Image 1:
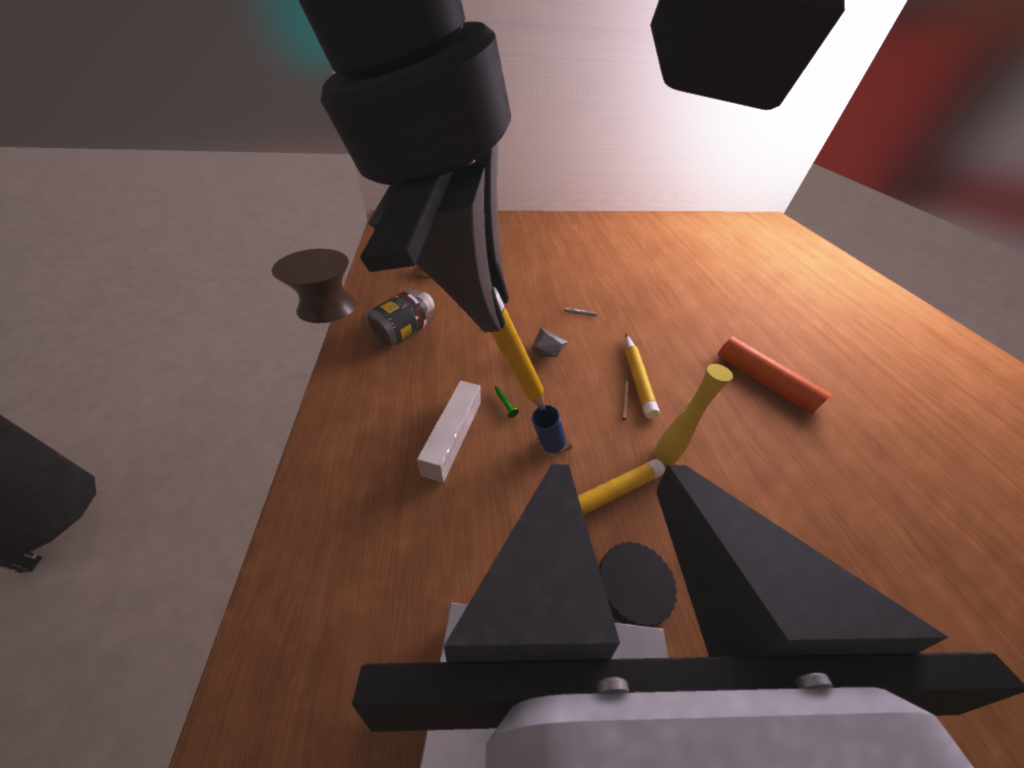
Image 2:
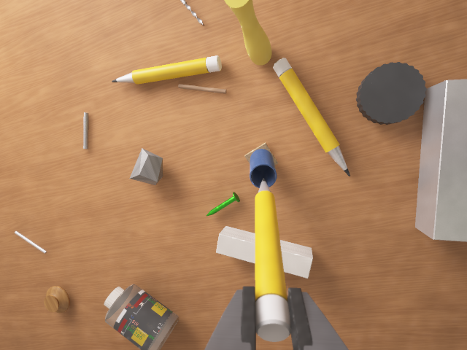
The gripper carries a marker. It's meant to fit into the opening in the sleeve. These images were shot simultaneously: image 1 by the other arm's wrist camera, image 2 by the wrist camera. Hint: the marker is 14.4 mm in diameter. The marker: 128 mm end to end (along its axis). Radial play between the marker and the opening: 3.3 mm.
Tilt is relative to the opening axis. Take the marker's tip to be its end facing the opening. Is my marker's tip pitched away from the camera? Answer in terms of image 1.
No.
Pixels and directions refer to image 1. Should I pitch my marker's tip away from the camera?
Yes.
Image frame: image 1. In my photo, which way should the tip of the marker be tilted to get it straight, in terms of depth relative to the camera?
Away from the camera
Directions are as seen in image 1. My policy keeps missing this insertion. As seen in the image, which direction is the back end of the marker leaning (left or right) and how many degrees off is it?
Left, 5.7 degrees
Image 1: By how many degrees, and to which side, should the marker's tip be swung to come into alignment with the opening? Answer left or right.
5.7 degrees, left
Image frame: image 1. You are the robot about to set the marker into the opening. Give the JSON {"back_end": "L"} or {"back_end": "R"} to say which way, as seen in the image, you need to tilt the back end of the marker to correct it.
{"back_end": "R"}
